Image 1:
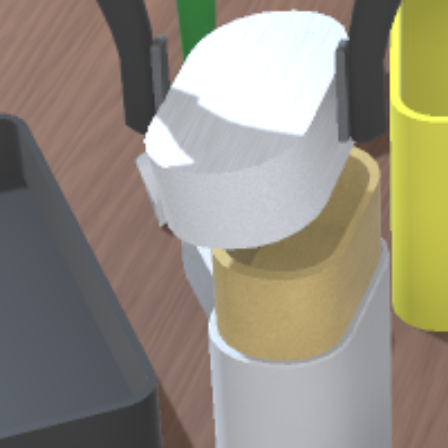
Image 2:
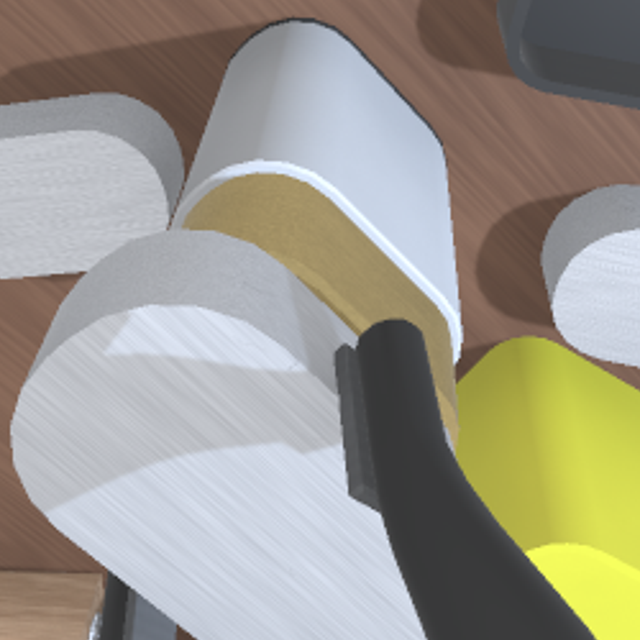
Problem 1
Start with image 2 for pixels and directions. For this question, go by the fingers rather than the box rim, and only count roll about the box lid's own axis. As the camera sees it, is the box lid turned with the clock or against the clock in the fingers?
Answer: with
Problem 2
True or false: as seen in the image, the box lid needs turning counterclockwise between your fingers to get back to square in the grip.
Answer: True
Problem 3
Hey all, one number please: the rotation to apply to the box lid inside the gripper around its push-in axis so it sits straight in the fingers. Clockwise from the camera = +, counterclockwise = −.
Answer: -7°
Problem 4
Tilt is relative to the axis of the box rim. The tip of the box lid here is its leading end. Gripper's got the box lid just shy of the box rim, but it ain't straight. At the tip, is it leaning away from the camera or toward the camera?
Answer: Away
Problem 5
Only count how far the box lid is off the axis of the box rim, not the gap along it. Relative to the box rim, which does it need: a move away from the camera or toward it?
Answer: away
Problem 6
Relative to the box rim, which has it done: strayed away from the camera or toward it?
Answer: toward
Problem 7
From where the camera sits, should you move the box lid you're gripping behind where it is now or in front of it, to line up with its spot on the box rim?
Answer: Behind
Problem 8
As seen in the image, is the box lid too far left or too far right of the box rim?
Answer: Too far left
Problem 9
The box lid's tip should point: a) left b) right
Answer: b
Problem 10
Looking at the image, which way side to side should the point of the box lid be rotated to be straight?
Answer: Right
